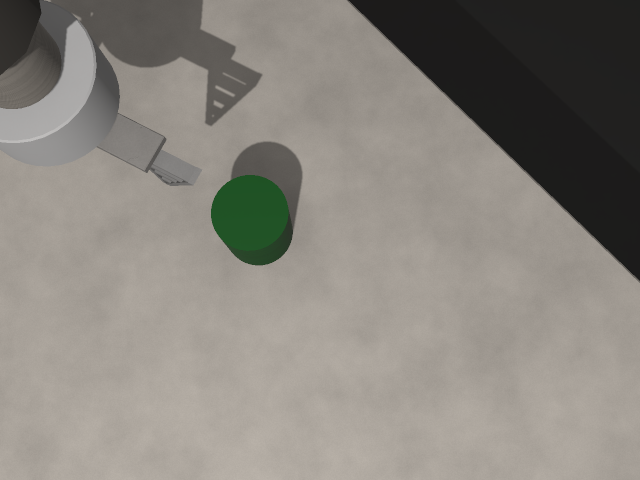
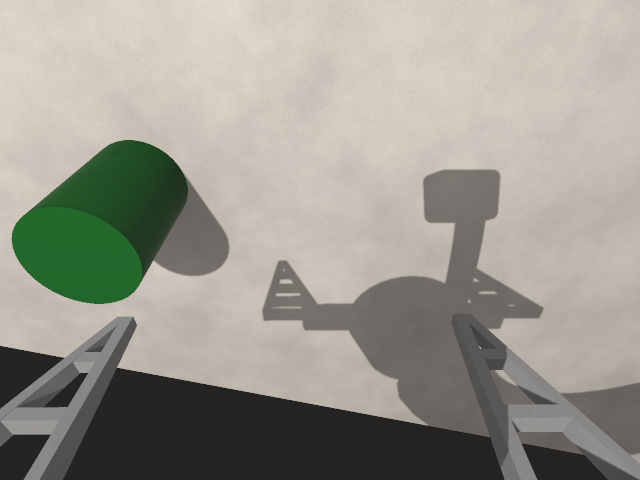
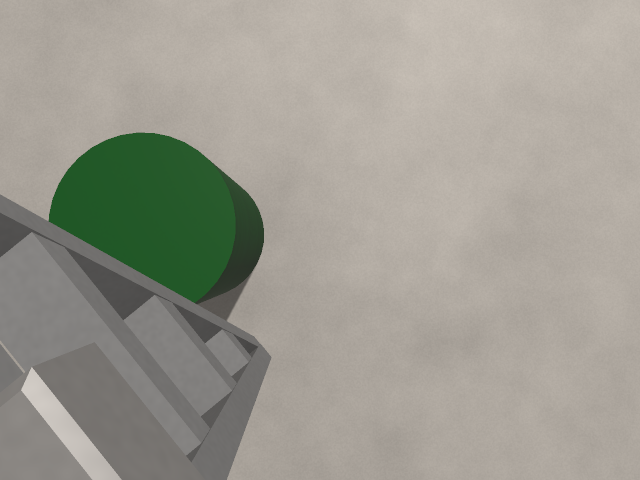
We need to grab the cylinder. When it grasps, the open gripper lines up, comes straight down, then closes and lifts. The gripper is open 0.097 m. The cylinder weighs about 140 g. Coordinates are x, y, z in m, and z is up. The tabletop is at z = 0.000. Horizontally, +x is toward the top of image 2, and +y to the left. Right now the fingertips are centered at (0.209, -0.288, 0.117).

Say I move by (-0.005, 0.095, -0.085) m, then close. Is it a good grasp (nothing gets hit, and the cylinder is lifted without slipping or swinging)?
Yes.

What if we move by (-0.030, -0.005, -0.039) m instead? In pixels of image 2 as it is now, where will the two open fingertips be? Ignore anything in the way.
(202, 301) and (425, 299)
